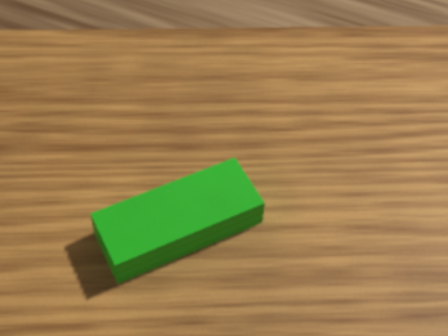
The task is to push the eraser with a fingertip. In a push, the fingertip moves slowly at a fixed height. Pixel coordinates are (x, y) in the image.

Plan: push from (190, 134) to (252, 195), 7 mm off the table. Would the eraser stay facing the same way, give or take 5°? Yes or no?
No
